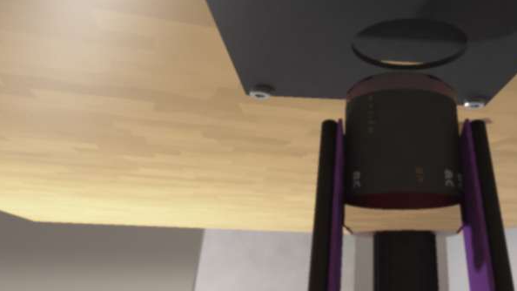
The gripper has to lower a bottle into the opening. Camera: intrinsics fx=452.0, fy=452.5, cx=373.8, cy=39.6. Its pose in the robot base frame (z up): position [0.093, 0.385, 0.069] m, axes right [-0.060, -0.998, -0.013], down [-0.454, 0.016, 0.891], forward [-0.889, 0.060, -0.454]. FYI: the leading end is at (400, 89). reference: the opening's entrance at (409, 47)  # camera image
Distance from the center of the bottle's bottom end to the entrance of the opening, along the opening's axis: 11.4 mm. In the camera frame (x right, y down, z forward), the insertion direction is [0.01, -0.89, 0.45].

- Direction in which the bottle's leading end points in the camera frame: [0.00, -0.89, 0.46]
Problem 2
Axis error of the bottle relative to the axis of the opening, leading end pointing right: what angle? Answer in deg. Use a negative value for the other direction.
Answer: -1
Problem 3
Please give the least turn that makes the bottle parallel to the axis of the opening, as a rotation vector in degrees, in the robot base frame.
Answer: [-1, -1, 0]
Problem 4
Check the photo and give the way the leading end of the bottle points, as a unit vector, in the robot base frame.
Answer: [-0.01, 0.01, -1.00]
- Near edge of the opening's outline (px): (409, 18)
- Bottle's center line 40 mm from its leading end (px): (405, 269)
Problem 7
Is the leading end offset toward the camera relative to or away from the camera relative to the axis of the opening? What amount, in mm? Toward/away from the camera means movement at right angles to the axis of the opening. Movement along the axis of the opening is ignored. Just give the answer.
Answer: Away, 0.7 mm
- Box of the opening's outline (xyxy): [351, 18, 468, 70]
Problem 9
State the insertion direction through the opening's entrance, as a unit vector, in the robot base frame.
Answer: [0.00, 0.00, -1.00]
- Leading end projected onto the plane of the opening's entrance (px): (399, 48)
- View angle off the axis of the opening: 64 deg
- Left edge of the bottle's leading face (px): (354, 90)
